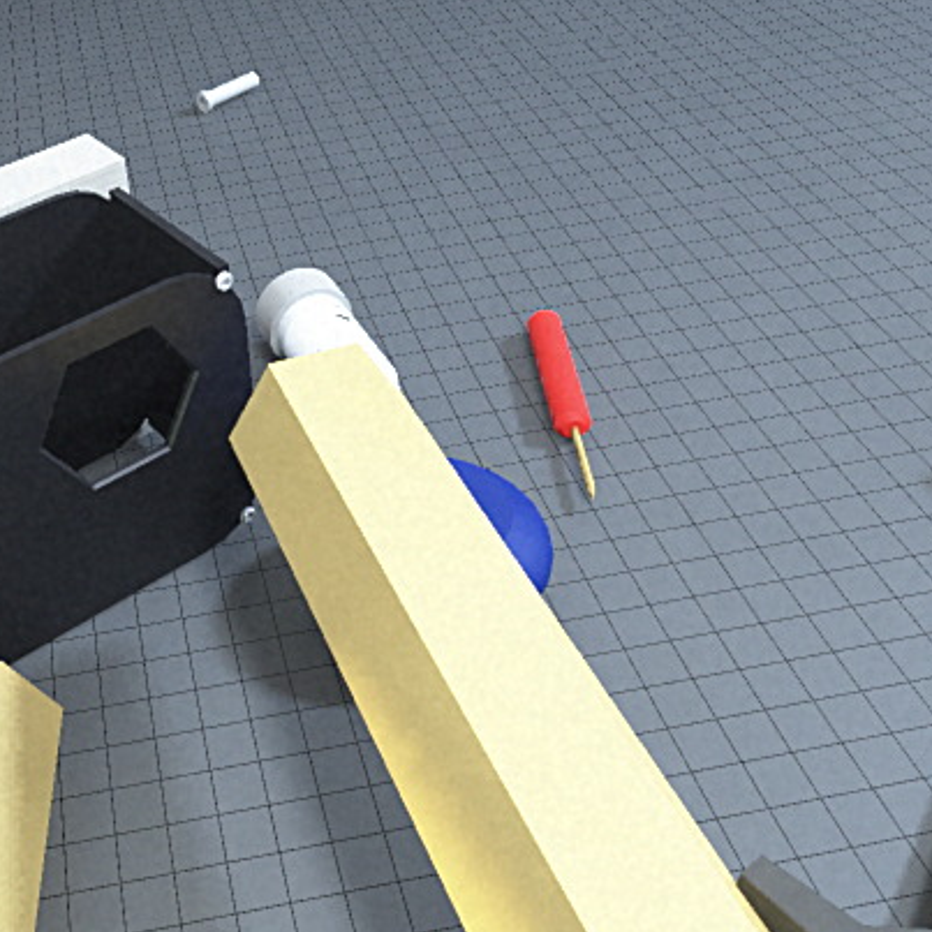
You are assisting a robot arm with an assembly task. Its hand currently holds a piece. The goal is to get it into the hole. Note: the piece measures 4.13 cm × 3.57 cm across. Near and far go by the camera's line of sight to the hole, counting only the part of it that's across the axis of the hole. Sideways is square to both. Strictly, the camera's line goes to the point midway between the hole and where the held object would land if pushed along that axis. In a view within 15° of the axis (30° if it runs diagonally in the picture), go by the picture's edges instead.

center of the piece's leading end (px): (315, 414)
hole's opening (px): (121, 410)
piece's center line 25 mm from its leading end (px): (358, 488)
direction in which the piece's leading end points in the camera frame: [-0.29, -0.62, 0.73]
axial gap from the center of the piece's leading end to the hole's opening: 32.8 mm
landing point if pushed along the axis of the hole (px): (231, 349)
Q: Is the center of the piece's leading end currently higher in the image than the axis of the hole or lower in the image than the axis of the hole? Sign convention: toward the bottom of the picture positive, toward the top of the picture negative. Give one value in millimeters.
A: -28.2
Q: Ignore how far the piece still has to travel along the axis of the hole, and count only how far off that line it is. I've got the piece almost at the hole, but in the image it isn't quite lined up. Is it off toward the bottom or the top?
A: top
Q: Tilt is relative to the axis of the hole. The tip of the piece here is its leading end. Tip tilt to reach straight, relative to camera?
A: 8° toward the camera.
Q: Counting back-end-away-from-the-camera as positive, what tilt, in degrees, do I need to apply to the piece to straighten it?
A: 8 degrees
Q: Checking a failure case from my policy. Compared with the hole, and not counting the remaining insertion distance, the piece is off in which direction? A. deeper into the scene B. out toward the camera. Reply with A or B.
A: A
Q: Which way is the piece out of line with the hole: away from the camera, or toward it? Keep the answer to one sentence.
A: It is out of line away from the camera.
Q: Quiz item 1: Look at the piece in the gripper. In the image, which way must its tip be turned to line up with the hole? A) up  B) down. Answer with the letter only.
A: B
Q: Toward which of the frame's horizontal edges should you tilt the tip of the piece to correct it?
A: Toward the bottom edge
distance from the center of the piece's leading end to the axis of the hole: 32.0 mm
